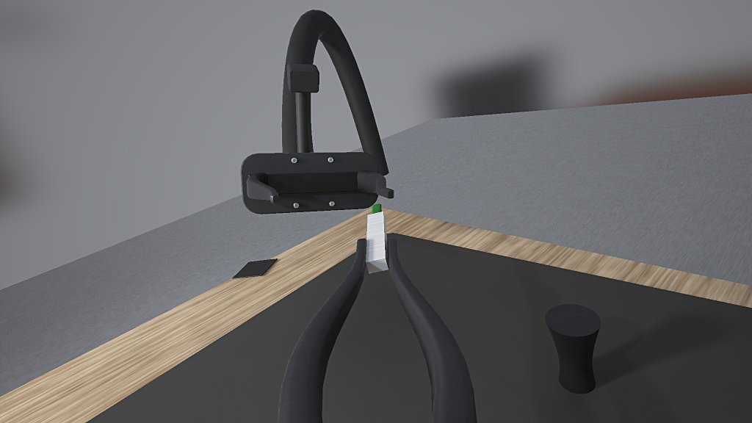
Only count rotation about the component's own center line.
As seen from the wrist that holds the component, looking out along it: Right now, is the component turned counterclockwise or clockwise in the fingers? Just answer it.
counterclockwise

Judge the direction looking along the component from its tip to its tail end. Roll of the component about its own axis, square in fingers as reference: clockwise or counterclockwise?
clockwise

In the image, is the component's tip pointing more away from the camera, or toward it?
away

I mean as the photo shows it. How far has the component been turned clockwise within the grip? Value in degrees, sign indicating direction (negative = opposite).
-14

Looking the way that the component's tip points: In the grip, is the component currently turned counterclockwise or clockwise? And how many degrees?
counterclockwise, 14°
